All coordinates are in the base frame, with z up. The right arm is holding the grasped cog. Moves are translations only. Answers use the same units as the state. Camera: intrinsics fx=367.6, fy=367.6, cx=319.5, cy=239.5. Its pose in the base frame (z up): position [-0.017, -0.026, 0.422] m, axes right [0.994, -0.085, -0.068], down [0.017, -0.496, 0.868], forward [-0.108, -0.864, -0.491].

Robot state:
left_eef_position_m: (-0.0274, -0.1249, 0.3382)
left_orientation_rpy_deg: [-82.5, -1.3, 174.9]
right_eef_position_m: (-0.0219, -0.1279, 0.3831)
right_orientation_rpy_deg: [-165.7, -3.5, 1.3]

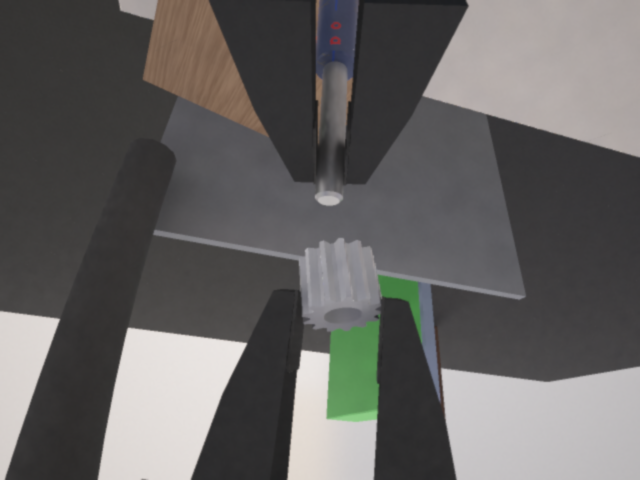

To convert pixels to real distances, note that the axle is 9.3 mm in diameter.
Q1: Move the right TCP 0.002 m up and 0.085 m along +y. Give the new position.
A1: (-0.0219, -0.0429, 0.3851)
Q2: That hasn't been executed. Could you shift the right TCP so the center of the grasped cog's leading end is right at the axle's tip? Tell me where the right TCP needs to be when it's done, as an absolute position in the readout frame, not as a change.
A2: (-0.0251, -0.1230, 0.3639)
